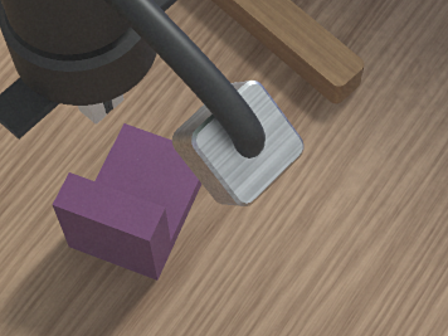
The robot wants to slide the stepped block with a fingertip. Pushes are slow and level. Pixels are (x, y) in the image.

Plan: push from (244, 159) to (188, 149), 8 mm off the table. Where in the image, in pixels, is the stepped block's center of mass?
(127, 211)

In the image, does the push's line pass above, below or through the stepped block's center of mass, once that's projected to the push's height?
Above it

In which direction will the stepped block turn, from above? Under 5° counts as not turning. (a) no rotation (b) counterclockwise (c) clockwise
b
